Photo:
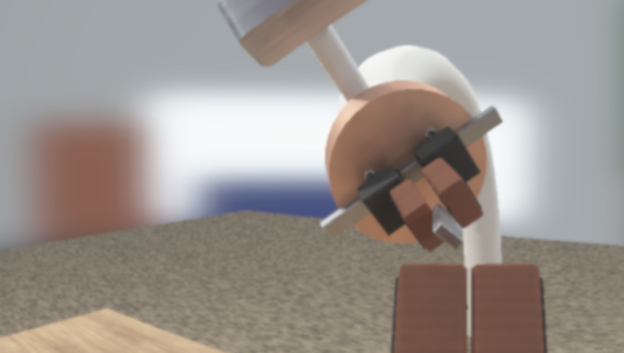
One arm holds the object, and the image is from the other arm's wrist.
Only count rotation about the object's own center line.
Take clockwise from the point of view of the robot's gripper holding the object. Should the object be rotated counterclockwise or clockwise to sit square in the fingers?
counterclockwise

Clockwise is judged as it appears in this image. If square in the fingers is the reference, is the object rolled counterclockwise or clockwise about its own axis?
counterclockwise

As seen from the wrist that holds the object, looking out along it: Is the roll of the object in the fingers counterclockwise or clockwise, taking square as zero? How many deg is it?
clockwise, 16 deg
